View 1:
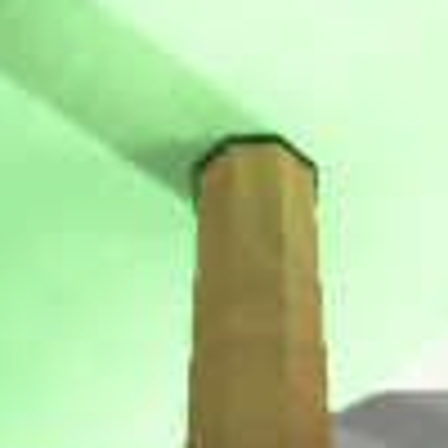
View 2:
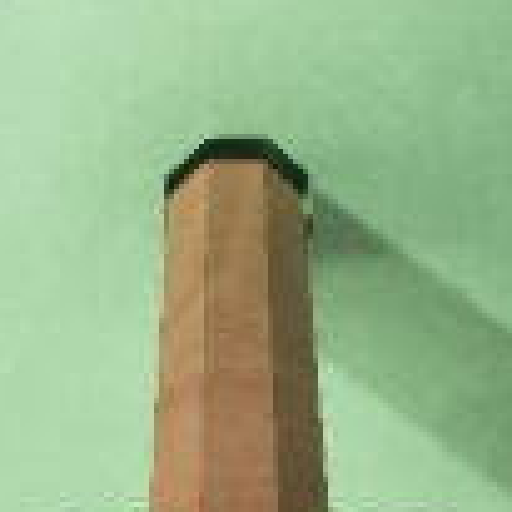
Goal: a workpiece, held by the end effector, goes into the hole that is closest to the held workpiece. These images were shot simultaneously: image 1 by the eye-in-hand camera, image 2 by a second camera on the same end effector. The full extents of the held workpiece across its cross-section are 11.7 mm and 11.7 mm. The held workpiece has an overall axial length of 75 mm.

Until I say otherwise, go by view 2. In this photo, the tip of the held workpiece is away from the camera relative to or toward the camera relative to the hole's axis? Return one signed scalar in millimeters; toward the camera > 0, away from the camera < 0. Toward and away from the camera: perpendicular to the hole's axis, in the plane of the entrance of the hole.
0
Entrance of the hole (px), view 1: (254,189)
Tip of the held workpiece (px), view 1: (256,195)
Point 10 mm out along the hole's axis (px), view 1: (254,236)
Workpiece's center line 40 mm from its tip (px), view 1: (258,420)
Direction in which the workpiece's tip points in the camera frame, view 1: [0.00, -0.32, 0.95]
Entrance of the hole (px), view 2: (238,206)
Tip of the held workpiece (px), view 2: (235,223)
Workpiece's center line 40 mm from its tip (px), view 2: (238,484)
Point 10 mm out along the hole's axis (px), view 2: (239,259)
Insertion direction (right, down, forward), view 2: [0.00, -0.27, 0.96]
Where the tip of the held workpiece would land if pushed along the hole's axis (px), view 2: (235,212)
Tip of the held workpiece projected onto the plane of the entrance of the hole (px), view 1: (256,185)
